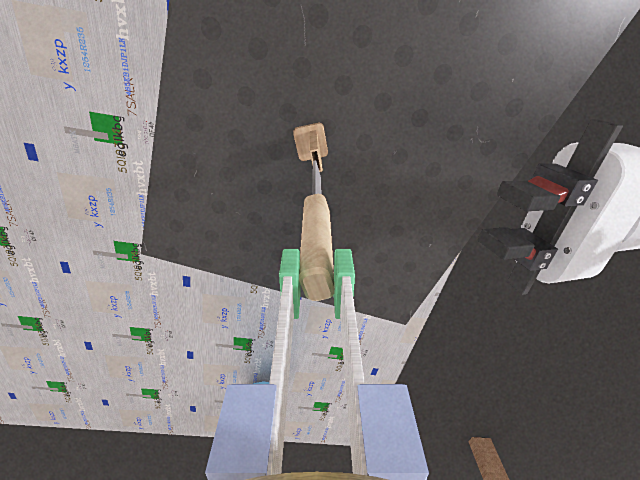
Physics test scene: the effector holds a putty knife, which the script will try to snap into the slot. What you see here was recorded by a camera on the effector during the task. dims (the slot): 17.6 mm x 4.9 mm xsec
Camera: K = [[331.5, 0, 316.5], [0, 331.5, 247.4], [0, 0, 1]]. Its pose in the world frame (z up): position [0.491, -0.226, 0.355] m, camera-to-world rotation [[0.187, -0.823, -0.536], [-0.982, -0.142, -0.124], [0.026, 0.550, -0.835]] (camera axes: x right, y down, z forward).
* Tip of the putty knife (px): (317, 166)
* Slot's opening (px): (316, 161)
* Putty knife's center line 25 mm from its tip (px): (317, 177)
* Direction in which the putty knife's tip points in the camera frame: [0.00, -0.55, 0.84]
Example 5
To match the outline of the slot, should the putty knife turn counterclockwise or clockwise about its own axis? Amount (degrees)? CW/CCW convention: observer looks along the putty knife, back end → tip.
Clockwise, 5°
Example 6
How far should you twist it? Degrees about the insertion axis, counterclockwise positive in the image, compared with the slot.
-5
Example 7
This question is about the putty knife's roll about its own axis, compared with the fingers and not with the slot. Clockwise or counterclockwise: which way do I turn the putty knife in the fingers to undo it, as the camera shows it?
clockwise
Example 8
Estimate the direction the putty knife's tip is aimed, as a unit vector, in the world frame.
[0.00, -0.03, -1.00]
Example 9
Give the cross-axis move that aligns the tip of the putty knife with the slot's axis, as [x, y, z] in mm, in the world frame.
[-2.4, -0.3, 0.0]
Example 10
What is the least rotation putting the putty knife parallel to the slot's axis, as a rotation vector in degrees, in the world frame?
[2, 0, 0]
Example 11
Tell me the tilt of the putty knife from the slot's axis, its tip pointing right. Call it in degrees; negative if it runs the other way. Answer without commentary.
1
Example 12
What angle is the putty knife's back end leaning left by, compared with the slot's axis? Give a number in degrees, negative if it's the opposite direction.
1
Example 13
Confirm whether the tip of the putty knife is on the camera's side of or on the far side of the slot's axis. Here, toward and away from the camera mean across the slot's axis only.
Camera's side
